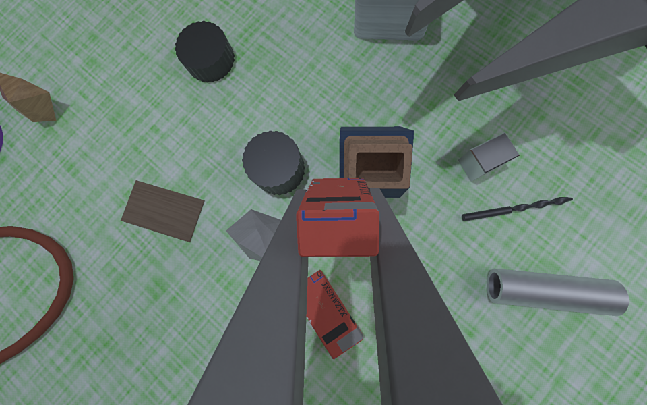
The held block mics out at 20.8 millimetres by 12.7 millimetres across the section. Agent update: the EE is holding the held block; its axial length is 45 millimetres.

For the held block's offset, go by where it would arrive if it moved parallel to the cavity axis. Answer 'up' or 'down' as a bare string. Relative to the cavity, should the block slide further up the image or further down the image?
up
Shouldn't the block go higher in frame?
Yes
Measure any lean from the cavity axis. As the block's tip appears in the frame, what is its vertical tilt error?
Tip tilted down
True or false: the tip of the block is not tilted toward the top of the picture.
True
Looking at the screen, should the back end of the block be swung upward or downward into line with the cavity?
downward
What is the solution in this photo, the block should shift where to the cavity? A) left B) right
B
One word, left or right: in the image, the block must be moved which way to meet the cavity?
right
